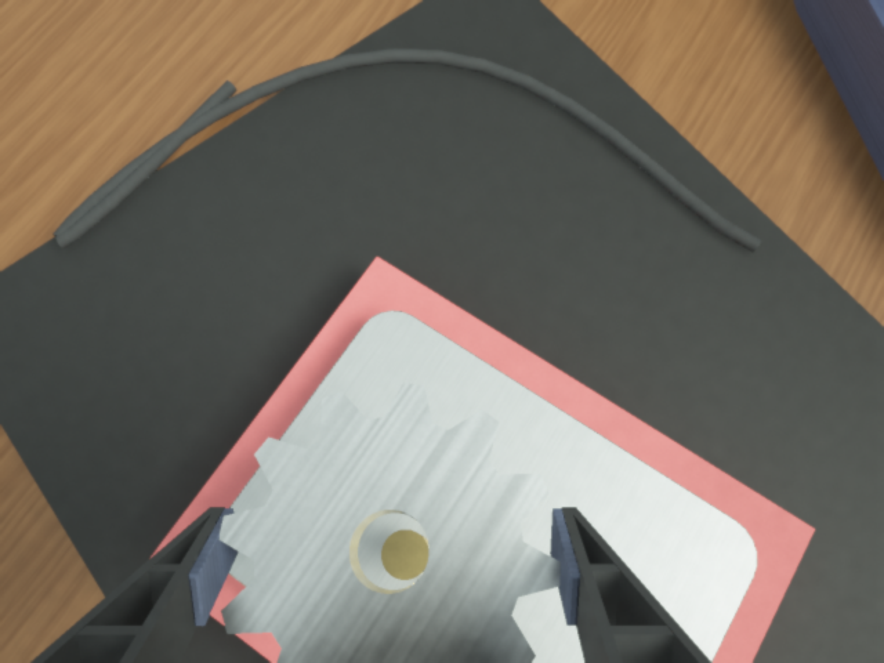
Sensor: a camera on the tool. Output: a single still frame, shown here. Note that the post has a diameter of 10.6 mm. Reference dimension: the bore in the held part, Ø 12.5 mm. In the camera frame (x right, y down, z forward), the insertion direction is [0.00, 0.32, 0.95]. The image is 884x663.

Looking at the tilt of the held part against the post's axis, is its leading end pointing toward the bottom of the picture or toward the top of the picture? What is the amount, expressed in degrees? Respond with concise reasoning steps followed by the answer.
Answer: Leading end at (394, 550)
10 mm back along its center line: (389, 550)
If it were straight, that would be at (389, 550)
The difference has a component of 0.0 px toward the bottom of the picture
At about 6.68 px/mm, that's 0.0 / 6.68 = 0.0 mm
Its tail end leans asin(0.0 / 10) = 0° that way
=> 0°
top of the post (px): (405, 554)
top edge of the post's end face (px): (405, 529)
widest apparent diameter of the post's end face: 51 px
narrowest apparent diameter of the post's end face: 48 px
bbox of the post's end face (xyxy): [381, 529, 429, 580]
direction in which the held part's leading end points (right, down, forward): [0.00, 0.32, 0.95]
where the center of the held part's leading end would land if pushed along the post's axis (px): (405, 550)
